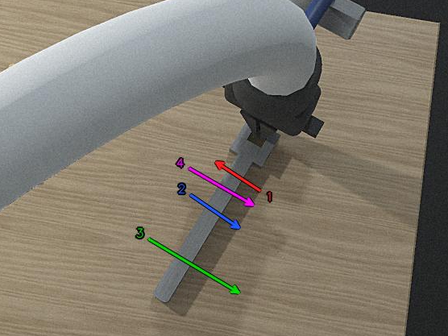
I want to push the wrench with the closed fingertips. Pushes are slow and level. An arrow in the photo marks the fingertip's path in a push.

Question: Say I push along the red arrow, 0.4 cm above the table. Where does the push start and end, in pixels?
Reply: From (259, 190) to (216, 162)

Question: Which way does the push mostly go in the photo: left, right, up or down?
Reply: left

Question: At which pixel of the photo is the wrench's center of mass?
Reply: (218, 203)

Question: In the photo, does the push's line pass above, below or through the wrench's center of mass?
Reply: Above it

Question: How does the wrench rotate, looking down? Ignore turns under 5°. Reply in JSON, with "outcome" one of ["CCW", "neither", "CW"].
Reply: {"outcome": "CCW"}
